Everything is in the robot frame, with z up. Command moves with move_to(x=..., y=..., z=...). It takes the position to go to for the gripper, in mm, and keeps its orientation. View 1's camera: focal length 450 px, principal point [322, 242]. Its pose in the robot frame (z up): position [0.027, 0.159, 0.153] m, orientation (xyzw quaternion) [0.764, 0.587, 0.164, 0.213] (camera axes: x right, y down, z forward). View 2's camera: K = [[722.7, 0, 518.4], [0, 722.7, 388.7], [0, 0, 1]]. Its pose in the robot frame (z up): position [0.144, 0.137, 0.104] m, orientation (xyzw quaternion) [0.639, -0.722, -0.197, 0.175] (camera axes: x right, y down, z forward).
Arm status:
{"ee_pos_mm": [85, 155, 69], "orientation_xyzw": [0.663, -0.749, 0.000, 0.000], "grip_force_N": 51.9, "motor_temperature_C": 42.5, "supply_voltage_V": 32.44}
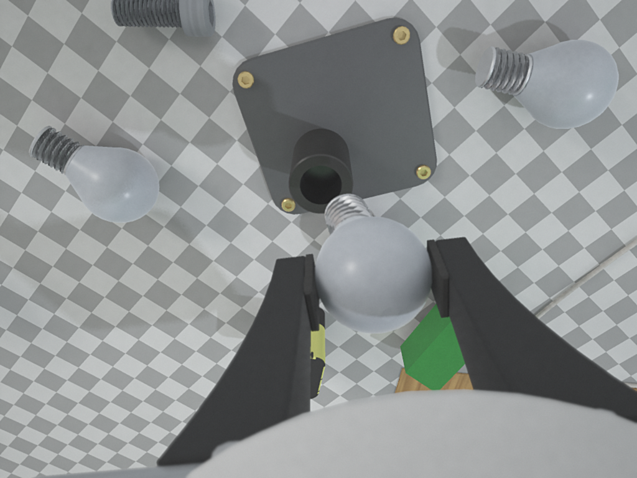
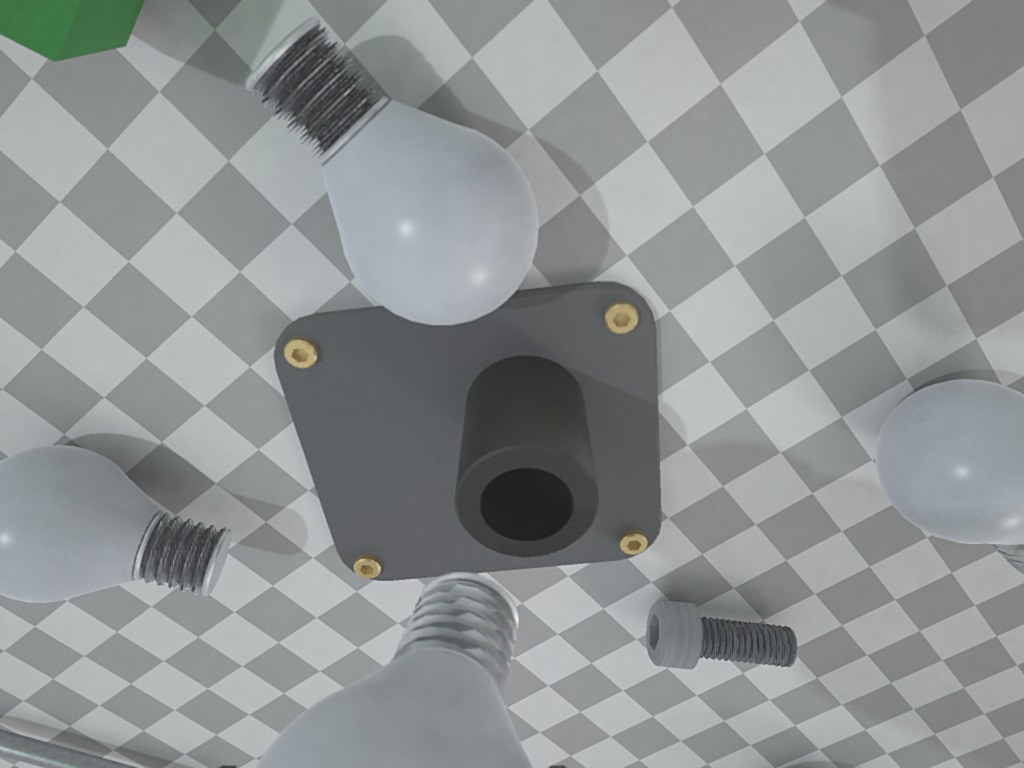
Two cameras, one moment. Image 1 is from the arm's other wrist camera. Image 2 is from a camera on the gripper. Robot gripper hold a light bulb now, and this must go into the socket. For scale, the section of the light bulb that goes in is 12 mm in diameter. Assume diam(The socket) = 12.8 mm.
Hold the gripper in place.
move_to(x=85, y=155, z=69)
